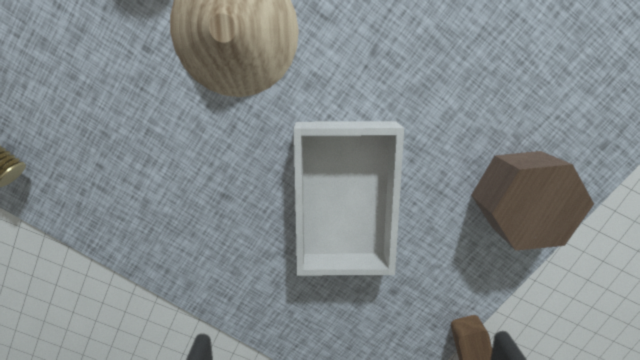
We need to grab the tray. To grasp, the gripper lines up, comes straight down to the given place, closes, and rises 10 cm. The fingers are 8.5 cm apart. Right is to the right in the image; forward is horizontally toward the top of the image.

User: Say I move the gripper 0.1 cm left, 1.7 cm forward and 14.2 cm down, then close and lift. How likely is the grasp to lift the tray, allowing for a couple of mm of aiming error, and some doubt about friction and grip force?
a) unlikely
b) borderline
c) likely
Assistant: b
